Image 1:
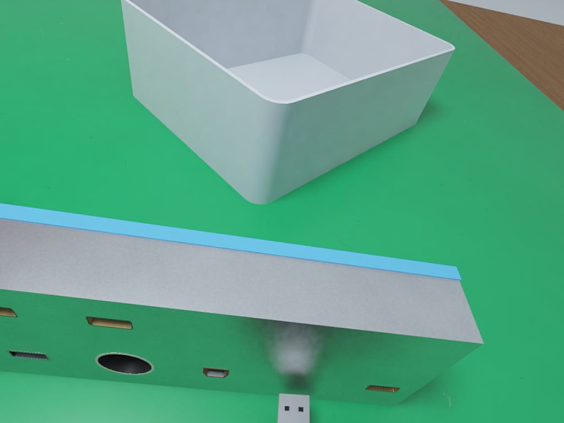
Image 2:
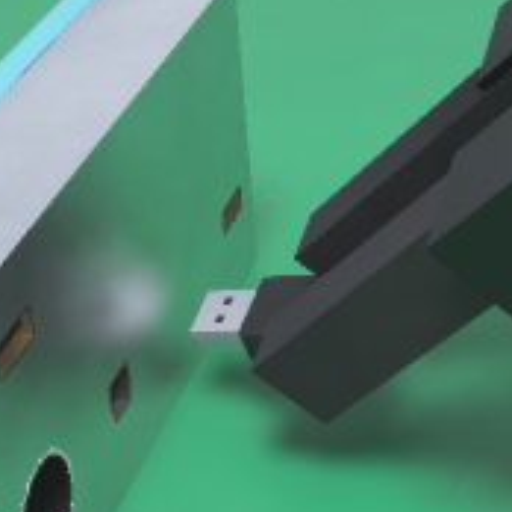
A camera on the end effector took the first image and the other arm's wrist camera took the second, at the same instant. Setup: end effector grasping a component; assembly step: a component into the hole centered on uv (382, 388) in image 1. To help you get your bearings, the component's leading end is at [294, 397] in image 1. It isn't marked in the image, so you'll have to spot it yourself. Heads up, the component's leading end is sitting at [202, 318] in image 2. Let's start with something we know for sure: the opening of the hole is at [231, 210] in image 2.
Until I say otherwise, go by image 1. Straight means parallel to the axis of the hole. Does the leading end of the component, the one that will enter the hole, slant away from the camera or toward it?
away

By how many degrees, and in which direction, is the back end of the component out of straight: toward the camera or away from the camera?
12°, toward the camera

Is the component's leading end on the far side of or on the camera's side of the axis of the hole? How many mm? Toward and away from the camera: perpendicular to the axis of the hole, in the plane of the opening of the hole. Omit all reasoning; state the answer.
7.9 mm to the camera's side

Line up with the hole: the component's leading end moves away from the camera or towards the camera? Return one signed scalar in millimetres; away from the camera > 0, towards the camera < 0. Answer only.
7.9

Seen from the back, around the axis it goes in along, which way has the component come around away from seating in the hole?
Counterclockwise

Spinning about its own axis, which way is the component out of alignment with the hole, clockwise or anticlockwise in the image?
It's out anticlockwise.

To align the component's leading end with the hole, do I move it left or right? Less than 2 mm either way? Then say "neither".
Right

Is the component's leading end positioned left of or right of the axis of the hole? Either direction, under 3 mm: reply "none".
Left
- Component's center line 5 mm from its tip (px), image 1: [293, 409]
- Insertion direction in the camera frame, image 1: [0.03, -0.71, 0.70]
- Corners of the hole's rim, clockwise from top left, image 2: [239, 185], [241, 206], [224, 235], [221, 214]
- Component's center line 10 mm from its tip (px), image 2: [247, 318]
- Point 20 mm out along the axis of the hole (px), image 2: [320, 218]
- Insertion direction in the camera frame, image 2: [-0.97, -0.12, 0.20]
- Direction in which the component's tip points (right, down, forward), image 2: [-0.93, -0.01, 0.36]
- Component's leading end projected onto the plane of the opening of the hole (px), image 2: [179, 316]
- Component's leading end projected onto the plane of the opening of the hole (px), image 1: [294, 383]

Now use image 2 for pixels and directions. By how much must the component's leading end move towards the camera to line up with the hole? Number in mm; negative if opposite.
-28.2

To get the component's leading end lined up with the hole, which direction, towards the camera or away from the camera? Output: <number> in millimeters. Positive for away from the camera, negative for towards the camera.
28.2
